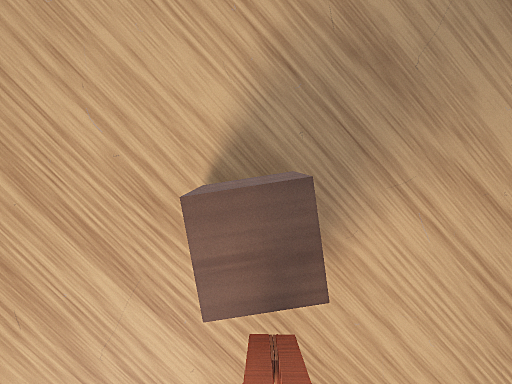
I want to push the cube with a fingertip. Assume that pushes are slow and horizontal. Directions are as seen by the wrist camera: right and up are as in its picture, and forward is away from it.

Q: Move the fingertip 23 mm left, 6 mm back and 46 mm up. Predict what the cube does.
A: It slides, and turns clockwise by about 25° (seen from above).

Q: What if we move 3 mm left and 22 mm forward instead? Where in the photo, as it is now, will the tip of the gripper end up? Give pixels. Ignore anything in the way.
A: [263, 323]
